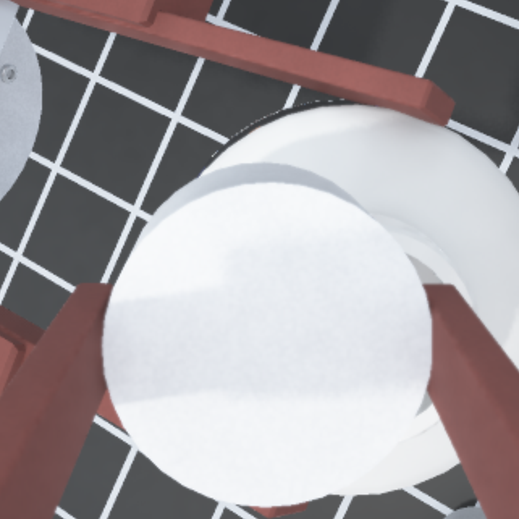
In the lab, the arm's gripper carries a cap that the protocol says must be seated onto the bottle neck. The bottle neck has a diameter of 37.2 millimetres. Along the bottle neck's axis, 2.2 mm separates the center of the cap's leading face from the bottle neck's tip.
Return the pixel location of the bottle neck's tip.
(366, 338)
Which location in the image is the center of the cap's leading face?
(261, 297)
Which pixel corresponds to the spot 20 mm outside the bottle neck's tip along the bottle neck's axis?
(383, 381)
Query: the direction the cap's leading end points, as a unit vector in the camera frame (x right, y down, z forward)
[-0.04, -0.09, 1.00]
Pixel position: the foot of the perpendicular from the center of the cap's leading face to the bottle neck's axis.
(368, 342)
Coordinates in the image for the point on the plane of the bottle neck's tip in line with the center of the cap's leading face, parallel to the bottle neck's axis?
(260, 293)
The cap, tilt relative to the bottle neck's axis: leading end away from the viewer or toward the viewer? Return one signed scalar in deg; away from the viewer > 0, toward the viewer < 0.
-1
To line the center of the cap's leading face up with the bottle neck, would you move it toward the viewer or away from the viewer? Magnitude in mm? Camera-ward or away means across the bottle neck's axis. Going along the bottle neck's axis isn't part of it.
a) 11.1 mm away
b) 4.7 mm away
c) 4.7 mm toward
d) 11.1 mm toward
a
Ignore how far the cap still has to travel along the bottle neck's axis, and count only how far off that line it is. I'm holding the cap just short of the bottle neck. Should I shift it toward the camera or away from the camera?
I should shift it away from the camera.
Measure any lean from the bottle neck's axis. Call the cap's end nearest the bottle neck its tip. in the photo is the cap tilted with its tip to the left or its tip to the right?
left
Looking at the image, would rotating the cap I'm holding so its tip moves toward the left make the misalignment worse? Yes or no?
Yes
